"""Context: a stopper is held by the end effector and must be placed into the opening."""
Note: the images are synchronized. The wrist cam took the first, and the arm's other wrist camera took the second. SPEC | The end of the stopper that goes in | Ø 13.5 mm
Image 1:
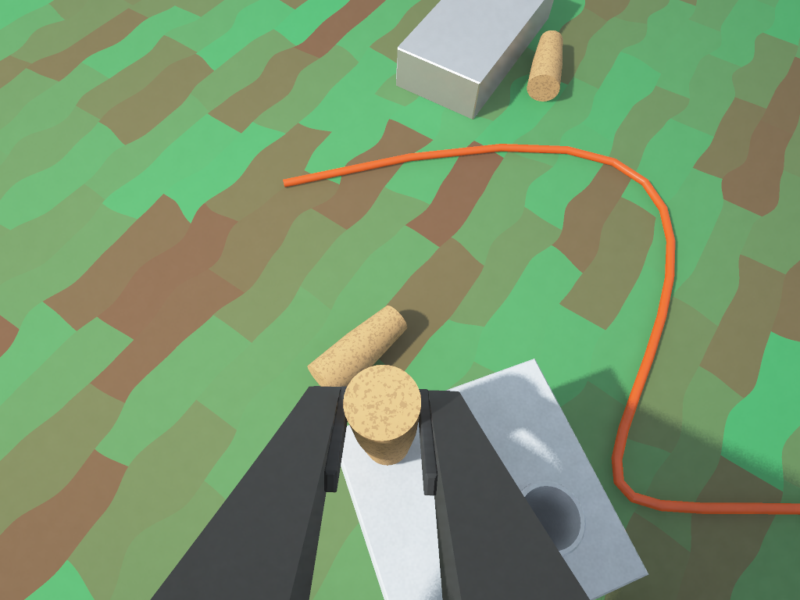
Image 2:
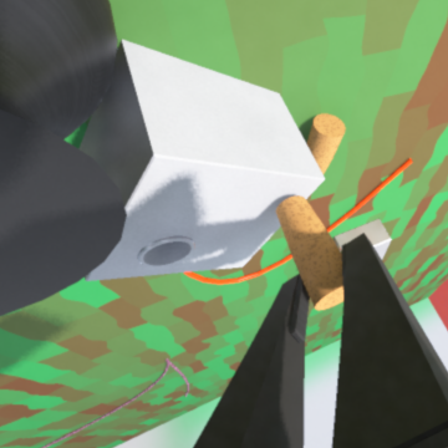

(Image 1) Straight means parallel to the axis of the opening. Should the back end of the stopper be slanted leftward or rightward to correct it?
It should be slanted rightward.
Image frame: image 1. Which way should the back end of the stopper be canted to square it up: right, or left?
It should be canted right.
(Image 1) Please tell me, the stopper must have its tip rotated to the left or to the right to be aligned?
To the left.
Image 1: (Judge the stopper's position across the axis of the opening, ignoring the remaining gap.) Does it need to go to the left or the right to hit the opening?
right
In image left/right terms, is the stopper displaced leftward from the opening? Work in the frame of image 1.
Yes
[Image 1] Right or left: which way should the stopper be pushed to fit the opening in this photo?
It should be pushed to the right.
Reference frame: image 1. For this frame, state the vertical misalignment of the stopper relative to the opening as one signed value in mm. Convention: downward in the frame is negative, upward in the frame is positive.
+16 mm
